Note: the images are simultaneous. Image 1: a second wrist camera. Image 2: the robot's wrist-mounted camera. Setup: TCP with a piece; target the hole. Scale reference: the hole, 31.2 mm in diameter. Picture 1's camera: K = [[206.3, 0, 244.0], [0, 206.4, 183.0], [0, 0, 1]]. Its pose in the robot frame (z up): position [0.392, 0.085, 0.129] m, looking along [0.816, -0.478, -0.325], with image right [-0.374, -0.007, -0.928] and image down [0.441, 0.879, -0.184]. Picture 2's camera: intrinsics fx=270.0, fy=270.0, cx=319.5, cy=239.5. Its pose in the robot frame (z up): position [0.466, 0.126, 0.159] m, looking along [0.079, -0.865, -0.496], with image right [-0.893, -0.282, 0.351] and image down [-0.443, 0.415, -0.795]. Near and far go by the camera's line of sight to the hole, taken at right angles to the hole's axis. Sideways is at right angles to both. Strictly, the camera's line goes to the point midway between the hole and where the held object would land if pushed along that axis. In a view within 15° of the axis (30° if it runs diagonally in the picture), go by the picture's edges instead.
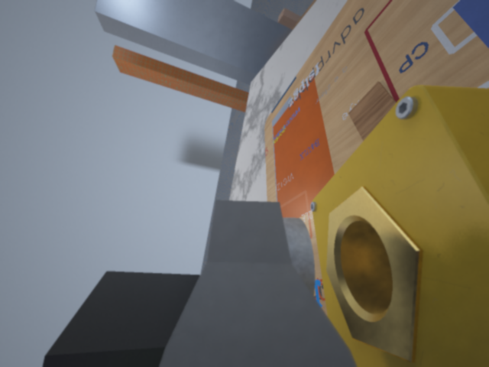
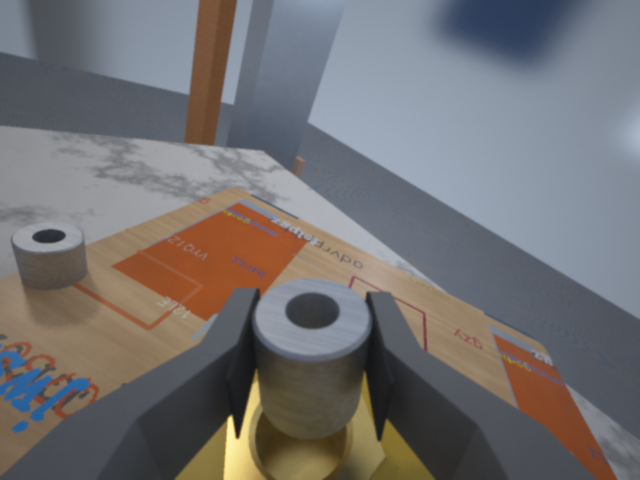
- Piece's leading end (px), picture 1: (298, 261)
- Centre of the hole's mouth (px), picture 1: (356, 263)
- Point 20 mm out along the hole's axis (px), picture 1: (302, 262)
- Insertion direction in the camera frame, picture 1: [1.00, 0.03, 0.03]
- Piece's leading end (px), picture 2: (310, 384)
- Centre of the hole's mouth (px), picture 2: (301, 425)
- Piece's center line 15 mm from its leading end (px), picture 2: (311, 348)
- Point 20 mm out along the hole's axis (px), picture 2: (301, 386)
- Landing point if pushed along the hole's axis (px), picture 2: (309, 427)
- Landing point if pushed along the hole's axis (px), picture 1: (360, 262)
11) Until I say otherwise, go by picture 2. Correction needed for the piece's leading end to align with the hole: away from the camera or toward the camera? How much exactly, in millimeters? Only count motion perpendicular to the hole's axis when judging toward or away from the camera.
0.8 mm away
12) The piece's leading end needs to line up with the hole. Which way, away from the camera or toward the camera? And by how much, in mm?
0.8 mm away
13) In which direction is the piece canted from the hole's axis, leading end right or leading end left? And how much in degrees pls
0 deg
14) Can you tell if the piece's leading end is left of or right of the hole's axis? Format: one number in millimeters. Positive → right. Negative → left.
+2.5
